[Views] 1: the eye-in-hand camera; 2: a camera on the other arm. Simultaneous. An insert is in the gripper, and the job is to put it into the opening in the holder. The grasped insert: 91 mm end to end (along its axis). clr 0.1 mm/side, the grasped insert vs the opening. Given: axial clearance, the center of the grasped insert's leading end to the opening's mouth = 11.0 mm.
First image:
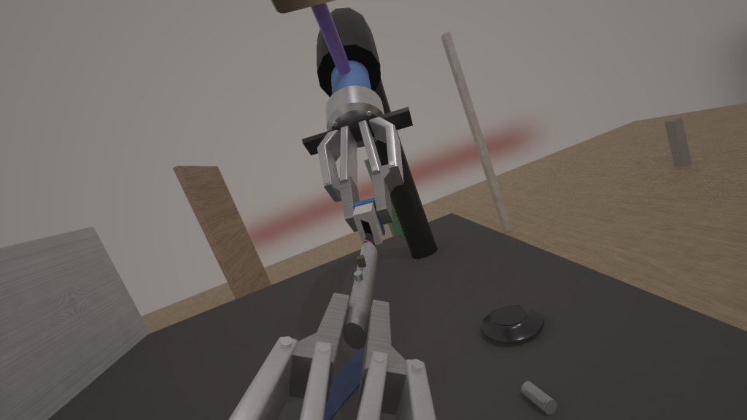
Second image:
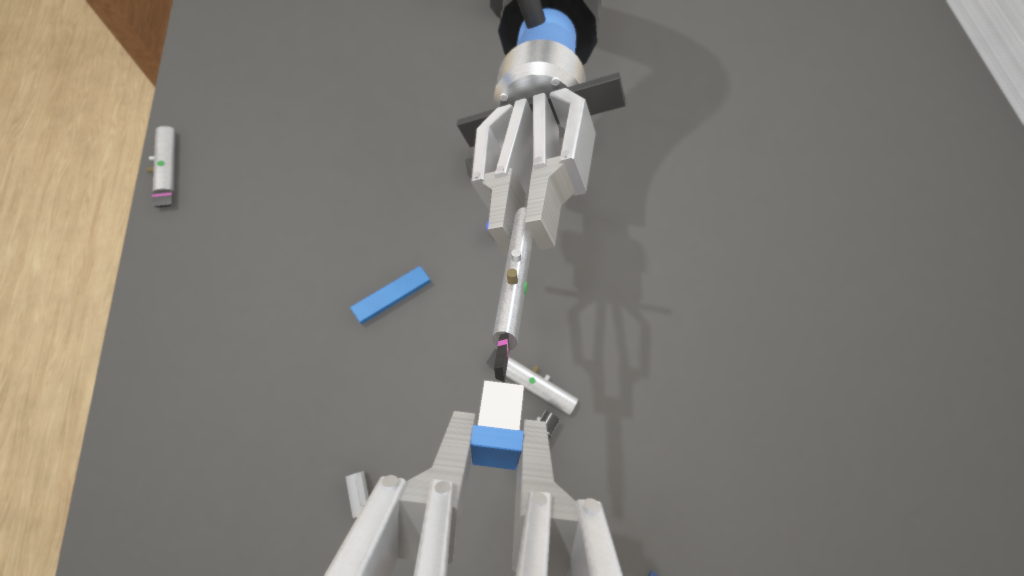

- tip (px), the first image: [371, 241]
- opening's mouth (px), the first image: [367, 229]
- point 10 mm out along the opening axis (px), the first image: [366, 236]
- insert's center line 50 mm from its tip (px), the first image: [363, 283]
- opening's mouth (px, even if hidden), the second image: [502, 396]
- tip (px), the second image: [499, 374]
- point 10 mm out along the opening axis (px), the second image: [505, 373]
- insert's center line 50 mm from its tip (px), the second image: [515, 279]
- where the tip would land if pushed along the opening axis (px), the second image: [495, 399]
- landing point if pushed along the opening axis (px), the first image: [372, 234]

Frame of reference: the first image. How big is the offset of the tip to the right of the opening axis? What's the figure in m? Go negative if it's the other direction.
+0.0045

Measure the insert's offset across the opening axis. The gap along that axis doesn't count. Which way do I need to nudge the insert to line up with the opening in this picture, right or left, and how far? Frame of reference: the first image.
Left, 4.5 mm

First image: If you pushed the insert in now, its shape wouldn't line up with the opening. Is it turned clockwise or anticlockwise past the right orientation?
It's turned clockwise past it.

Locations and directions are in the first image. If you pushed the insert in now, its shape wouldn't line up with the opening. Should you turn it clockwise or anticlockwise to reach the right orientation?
Turn it anticlockwise.

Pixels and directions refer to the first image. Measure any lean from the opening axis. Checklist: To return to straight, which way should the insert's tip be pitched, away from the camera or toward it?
The tip should be pitched 1.8° away from the camera.

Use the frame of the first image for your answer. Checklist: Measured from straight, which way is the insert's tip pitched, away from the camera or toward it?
The tip is pitched 1.8° toward the camera.

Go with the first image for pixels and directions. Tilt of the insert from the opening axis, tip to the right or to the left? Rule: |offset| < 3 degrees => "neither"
neither

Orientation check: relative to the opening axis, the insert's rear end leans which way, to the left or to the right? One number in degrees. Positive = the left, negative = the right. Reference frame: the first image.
+1.0
